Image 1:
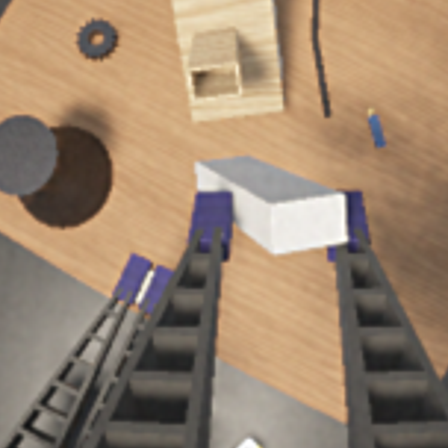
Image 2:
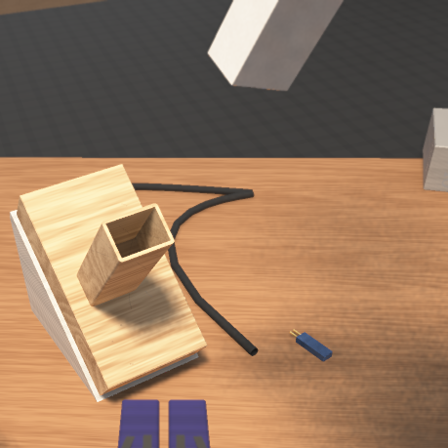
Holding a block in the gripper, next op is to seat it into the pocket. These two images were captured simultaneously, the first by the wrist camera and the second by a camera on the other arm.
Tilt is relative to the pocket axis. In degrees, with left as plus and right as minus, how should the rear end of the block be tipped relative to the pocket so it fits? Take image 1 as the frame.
+14.9°
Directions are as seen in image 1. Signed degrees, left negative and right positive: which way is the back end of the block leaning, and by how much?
+14.9°
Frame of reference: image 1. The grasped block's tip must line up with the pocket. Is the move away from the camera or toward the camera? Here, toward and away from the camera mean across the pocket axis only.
Away
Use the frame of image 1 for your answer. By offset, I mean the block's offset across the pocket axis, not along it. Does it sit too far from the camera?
No.
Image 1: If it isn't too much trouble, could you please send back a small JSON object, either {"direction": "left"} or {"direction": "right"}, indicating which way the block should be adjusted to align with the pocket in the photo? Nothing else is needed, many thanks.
{"direction": "left"}
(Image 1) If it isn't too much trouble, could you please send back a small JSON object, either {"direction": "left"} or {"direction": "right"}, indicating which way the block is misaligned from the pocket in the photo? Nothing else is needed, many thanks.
{"direction": "right"}
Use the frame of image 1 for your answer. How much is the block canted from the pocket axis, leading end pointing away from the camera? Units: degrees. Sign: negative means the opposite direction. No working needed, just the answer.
20.8
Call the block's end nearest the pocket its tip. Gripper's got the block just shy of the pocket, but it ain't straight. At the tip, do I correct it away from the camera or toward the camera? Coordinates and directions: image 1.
Toward
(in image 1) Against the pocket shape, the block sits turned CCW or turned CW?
CW
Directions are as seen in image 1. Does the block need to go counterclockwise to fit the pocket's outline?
Yes
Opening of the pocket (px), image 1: [214, 82]
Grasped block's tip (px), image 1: [223, 175]
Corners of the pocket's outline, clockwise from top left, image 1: [189, 71], [235, 65], [239, 93], [194, 99]
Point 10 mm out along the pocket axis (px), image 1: [214, 90]
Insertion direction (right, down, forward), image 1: [-0.07, -0.48, 0.88]
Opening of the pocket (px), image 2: [138, 232]
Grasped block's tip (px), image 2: [247, 73]
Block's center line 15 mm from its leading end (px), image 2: [280, 14]
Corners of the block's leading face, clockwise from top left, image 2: [207, 53], [262, 61], [286, 91], [231, 86]
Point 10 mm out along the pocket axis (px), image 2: [145, 221]
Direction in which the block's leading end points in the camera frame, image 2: [-0.40, 0.55, 0.73]
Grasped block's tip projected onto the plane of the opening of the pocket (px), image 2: [147, 224]
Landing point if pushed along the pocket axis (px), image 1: [224, 78]
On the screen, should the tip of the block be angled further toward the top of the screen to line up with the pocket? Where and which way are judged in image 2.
Yes
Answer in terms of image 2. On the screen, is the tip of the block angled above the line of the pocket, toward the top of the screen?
No
